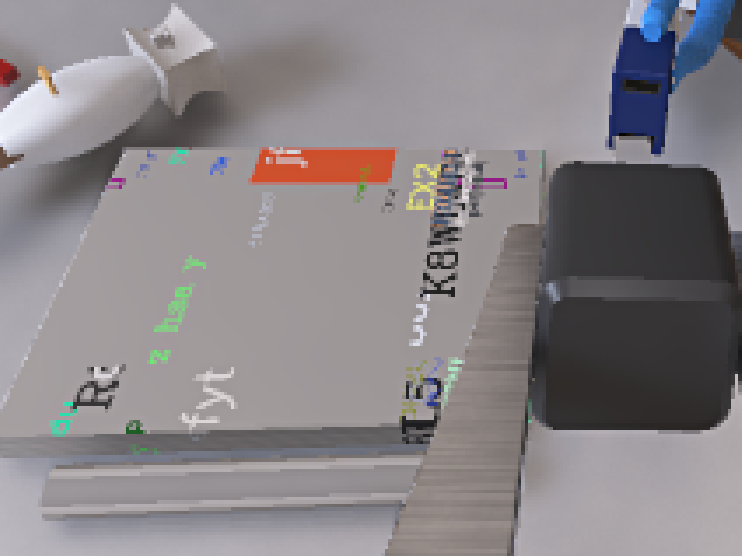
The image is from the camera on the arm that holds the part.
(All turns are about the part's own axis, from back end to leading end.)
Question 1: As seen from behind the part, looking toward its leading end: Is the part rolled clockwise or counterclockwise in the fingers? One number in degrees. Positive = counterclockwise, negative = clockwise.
0
